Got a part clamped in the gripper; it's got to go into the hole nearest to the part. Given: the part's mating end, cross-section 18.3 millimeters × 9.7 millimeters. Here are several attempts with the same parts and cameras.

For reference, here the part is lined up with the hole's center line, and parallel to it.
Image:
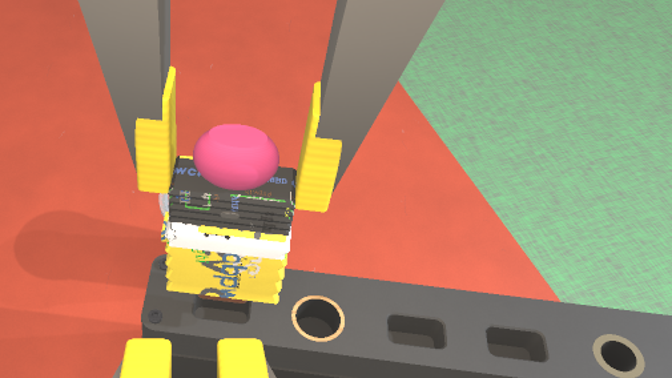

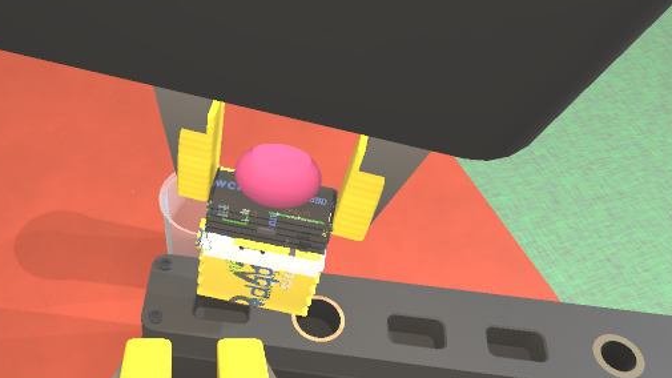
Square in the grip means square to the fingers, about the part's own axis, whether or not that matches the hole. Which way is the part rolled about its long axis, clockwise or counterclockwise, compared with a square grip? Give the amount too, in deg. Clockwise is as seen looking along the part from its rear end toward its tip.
Counterclockwise, 4°
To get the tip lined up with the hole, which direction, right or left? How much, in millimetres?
Left, 10.9 mm
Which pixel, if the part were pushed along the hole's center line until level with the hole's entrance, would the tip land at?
(250, 307)
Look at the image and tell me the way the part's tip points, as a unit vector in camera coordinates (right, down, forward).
[-0.03, 0.57, 0.82]

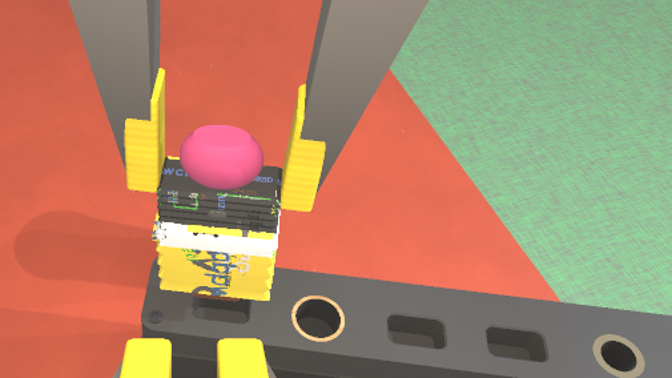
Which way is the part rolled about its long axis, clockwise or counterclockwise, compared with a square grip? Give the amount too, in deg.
0°
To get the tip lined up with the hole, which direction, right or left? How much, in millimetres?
Right, 2.4 mm
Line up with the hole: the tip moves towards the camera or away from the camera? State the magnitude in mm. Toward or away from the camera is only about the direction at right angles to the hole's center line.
Towards, 2.5 mm
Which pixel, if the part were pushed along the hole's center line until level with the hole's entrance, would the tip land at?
(215, 299)
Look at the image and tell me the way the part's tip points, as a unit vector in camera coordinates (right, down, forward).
[0.01, 0.62, 0.79]

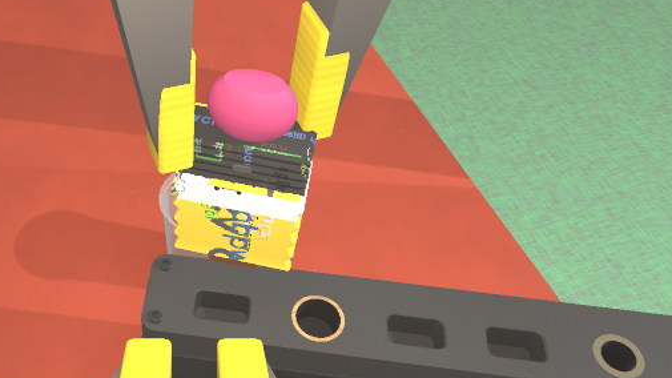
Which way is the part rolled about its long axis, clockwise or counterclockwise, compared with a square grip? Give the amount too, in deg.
Clockwise, 31°
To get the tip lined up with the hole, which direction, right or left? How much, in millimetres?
Left, 2.9 mm
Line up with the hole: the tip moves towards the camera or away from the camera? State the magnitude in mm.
Towards, 4.5 mm
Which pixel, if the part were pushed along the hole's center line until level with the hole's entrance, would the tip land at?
(230, 296)
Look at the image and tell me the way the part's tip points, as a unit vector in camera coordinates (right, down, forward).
[-0.02, 0.60, 0.80]

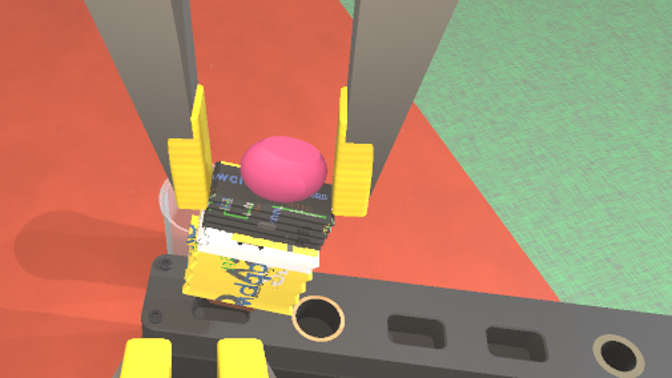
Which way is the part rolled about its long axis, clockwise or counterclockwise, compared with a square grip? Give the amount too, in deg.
0°
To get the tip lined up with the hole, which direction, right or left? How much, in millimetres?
Left, 3.8 mm
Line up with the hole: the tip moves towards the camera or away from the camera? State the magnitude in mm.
Away, 1.8 mm
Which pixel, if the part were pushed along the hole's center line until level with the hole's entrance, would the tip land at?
(231, 310)
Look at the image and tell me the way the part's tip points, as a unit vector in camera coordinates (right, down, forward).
[-0.16, 0.60, 0.79]

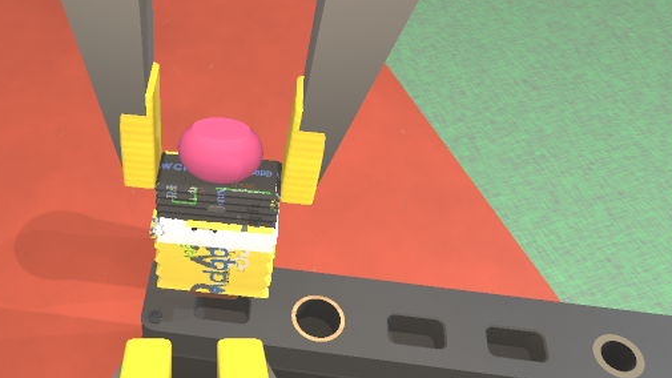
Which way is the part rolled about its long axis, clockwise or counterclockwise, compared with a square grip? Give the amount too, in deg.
0°
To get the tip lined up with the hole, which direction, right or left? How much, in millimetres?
Right, 3.4 mm
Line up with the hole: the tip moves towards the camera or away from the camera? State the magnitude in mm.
Towards, 1.5 mm
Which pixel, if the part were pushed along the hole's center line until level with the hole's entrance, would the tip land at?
(213, 301)
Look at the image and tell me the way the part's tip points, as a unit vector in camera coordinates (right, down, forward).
[0.00, 0.63, 0.78]

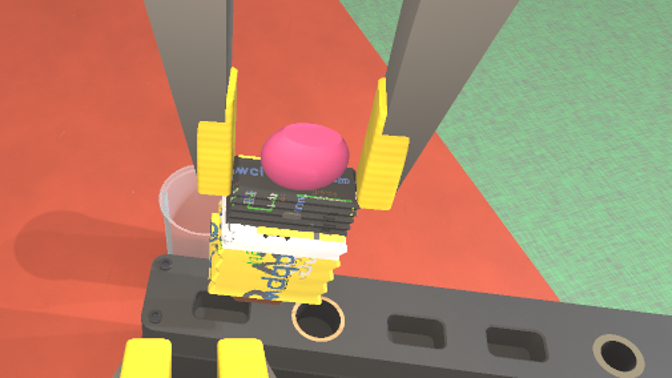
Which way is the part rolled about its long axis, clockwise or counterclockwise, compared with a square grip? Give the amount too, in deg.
Counterclockwise, 5°
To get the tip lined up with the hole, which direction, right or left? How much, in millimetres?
Left, 12.4 mm
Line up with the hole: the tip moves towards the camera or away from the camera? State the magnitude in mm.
Away, 0.8 mm
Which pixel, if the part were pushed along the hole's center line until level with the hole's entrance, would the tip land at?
(254, 312)
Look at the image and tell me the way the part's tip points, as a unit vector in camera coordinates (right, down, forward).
[-0.12, 0.62, 0.78]

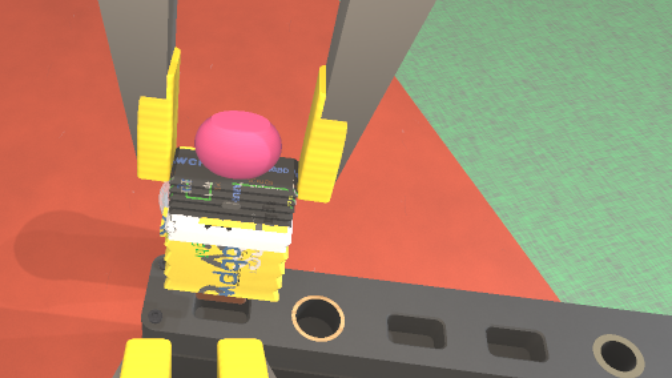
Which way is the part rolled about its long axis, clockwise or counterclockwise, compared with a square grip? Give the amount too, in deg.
Counterclockwise, 1°
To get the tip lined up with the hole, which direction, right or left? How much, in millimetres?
Right, 0.7 mm
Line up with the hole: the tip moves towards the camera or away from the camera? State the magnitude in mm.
Away, 2.7 mm
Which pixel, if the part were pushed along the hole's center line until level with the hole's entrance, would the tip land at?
(219, 311)
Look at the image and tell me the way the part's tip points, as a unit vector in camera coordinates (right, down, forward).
[-0.04, 0.66, 0.75]
